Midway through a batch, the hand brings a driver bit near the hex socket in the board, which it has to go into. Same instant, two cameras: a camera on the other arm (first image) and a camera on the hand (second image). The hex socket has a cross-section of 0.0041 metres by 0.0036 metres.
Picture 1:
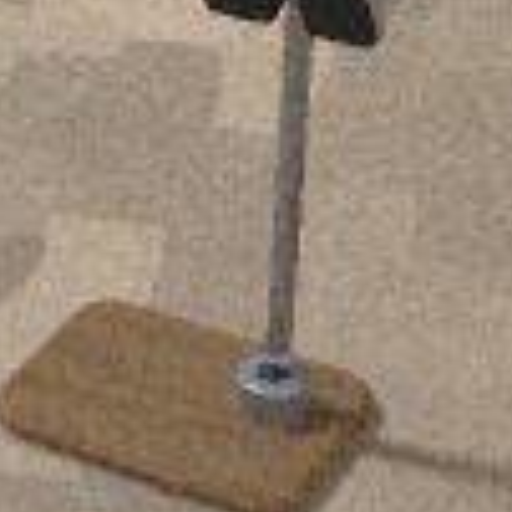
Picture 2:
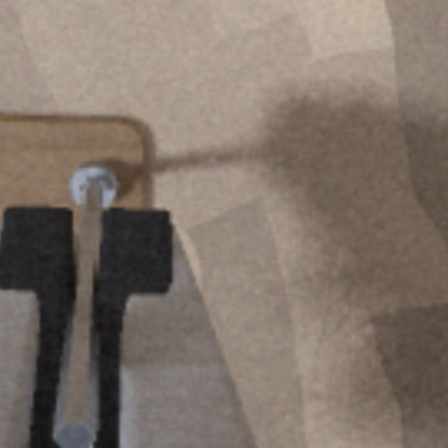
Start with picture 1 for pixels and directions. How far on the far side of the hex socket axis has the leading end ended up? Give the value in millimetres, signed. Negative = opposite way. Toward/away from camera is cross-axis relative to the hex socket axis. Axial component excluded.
0.8
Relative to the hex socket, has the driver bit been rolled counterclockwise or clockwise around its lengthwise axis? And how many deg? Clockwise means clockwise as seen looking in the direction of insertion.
Unclear from this view: somewhere between 11.0 degrees clockwise and 31.0 degrees counterclockwise. A closer look or another angle would help.
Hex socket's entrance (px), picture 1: [273, 371]
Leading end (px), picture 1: [277, 350]
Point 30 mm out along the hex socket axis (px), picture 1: [286, 134]
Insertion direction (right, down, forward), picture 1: [0.01, 0.86, 0.51]
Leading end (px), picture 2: [92, 186]
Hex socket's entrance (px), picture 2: [93, 188]
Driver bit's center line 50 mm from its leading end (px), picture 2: [85, 287]
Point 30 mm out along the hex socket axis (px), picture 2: [86, 237]
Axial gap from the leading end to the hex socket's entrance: 2.2 mm
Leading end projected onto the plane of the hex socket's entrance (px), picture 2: [93, 183]
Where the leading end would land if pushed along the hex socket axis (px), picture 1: [276, 367]
